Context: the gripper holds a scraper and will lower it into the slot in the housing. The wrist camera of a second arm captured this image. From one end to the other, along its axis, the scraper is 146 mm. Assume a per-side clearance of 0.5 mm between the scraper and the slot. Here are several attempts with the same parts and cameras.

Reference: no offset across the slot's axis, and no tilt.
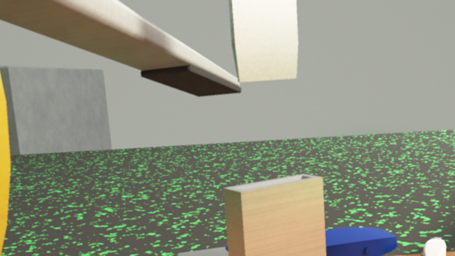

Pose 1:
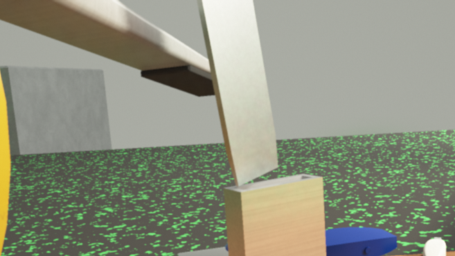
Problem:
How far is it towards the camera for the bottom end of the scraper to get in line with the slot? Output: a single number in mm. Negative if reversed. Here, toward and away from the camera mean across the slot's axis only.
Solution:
0.7
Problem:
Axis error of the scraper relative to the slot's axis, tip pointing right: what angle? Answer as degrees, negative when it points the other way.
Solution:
6.3
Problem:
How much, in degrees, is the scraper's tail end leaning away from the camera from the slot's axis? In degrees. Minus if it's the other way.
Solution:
-4.0
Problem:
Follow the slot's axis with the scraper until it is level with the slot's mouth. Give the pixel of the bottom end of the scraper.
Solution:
(258, 182)
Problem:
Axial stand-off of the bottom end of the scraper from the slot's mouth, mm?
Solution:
1.6 mm

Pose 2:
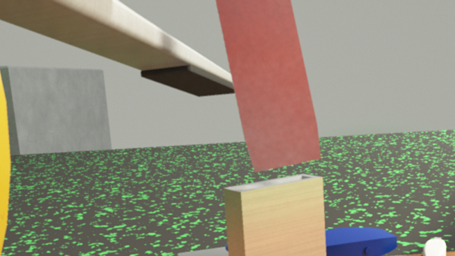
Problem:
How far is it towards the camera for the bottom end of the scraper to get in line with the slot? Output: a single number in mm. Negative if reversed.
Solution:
-1.8
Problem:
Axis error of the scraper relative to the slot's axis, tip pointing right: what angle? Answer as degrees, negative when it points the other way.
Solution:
8.6
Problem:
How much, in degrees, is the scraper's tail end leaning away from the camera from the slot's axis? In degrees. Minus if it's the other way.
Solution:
11.2
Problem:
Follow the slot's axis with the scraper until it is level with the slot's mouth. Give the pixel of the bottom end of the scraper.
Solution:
(288, 182)
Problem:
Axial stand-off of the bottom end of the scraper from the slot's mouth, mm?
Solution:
4.1 mm

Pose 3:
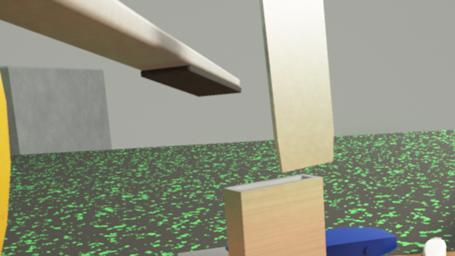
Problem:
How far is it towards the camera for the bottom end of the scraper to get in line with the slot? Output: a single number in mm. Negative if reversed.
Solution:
6.0
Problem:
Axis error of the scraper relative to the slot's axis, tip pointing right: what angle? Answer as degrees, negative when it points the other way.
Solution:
2.6
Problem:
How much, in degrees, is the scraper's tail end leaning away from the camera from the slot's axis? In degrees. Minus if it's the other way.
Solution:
-1.0
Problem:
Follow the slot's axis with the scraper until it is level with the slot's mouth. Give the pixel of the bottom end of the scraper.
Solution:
(308, 176)
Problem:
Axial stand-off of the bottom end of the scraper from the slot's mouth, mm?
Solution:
2.4 mm

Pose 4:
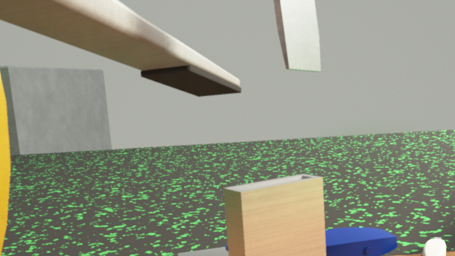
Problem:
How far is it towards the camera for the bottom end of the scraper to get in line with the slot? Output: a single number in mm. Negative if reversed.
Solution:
-4.7
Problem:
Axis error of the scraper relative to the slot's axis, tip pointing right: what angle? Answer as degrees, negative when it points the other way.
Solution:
4.6
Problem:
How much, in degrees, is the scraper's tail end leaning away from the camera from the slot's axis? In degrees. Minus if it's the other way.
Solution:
6.1
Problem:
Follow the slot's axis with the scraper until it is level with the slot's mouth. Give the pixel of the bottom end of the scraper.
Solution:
(309, 184)
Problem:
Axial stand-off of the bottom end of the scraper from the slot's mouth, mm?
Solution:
25.5 mm

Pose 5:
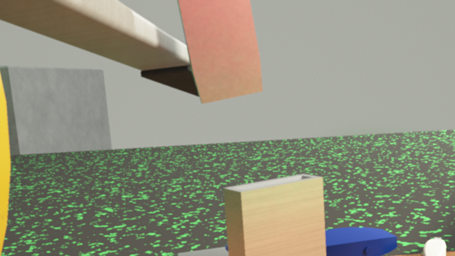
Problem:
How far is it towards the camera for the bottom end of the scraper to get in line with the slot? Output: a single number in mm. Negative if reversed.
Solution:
9.1
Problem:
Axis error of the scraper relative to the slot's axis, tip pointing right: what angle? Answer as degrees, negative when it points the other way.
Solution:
6.7
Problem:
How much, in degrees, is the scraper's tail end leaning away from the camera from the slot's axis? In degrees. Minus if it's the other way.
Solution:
-2.2
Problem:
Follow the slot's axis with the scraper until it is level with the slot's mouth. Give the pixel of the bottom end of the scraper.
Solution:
(238, 178)
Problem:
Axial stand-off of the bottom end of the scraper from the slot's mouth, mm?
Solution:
20.3 mm

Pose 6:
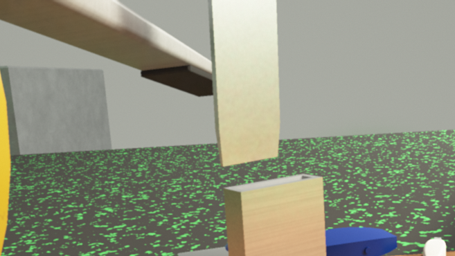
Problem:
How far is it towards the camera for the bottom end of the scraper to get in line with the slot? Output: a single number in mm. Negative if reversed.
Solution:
-4.9
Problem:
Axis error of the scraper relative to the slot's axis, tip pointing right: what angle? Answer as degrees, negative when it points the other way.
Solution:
-1.3
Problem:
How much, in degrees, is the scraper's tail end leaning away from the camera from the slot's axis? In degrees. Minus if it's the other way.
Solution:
-2.4
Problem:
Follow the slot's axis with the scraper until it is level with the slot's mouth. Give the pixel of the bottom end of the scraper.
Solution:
(252, 187)
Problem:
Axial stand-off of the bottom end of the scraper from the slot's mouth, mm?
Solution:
6.1 mm

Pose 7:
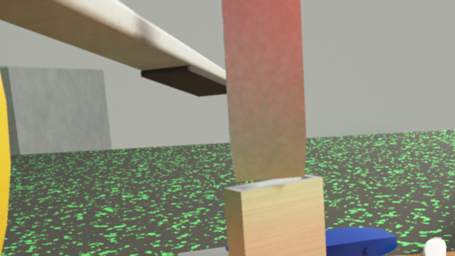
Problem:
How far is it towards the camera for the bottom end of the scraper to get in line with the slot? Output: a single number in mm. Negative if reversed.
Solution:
-5.7
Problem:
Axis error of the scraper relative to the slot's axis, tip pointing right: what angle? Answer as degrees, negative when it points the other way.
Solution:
-0.5
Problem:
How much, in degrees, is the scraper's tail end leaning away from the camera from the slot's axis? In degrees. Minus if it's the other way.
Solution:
1.9
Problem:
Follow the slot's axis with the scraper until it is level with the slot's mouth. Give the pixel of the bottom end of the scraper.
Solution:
(270, 187)
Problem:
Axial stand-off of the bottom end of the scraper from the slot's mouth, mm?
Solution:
1.8 mm
